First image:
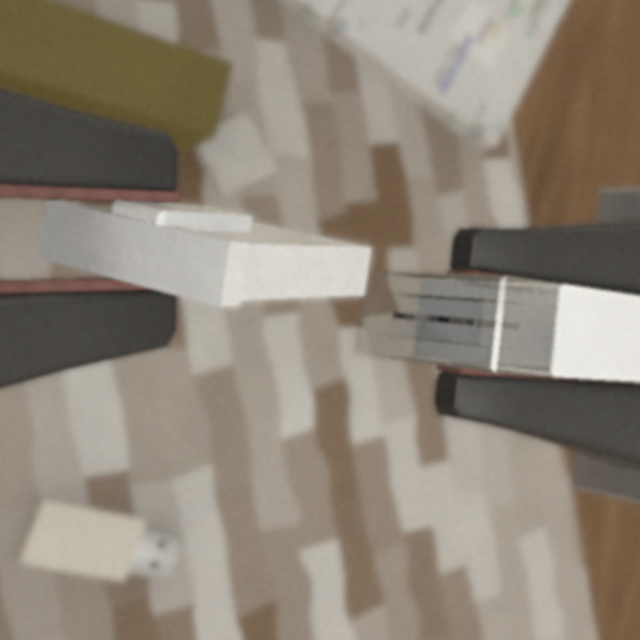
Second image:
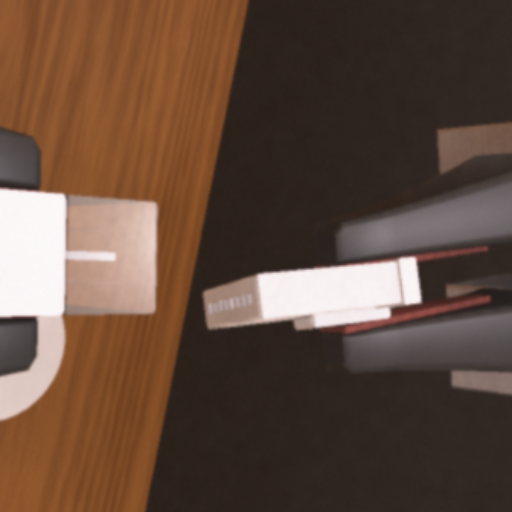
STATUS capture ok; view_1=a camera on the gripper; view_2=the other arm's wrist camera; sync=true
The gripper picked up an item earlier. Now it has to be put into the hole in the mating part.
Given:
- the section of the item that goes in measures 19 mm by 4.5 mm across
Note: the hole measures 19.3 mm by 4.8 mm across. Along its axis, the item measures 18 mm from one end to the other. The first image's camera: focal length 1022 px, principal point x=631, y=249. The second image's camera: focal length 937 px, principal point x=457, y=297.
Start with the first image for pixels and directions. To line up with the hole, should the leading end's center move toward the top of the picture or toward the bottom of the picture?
Down

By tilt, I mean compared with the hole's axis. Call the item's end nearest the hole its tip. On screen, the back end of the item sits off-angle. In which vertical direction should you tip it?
Up

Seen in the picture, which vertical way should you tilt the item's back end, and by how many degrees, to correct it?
Up, 6°

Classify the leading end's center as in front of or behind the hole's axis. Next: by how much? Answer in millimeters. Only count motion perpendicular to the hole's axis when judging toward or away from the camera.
0.4 mm behind

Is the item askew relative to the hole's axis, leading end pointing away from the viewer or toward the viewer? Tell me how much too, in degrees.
18° away

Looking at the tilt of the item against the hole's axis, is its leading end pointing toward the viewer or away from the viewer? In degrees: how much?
18° away

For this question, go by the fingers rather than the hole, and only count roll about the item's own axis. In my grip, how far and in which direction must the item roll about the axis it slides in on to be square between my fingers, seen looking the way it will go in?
10° counterclockwise

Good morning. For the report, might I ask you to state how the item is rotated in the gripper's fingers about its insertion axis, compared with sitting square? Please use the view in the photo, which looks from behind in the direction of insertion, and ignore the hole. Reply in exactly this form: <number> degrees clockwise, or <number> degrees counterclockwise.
10 degrees clockwise

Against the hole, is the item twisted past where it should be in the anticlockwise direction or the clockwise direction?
clockwise

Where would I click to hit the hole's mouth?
x=422, y=317

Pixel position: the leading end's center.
x=290, y=253

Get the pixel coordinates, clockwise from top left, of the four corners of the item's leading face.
x=220, y=213, x=373, y=247, x=366, y=295, x=214, y=258

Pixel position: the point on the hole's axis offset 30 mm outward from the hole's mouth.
x=140, y=287

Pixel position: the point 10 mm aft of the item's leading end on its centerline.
x=209, y=251

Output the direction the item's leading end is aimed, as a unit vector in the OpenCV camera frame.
[0.40, 0.01, 0.92]

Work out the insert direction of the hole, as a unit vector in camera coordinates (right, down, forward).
[0.65, 0.13, 0.75]

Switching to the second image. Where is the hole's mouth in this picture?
x=90, y=255

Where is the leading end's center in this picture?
x=229, y=304

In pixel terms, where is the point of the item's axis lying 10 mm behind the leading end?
x=313, y=295

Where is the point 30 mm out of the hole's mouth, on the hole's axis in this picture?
x=327, y=263

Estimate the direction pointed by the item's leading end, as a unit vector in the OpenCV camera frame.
[-0.85, 0.10, -0.52]

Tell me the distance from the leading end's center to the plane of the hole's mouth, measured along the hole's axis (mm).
16.3

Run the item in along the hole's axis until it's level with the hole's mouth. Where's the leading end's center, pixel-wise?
x=87, y=305

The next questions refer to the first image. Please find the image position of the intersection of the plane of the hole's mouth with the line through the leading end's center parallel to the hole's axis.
x=426, y=273
